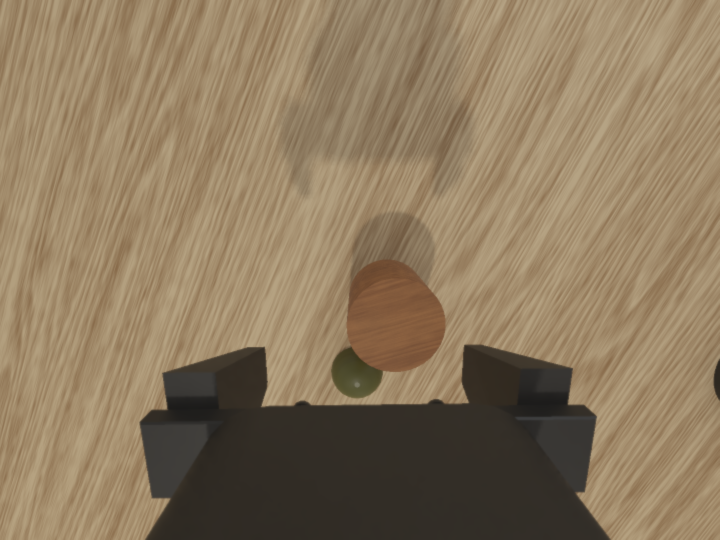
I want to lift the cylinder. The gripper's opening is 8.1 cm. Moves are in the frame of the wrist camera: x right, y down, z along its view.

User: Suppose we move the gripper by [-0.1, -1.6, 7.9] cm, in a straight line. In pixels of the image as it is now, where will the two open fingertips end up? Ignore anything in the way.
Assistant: [300, 305] and [423, 304]

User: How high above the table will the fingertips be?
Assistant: 5.4 cm

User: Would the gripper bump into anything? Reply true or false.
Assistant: true
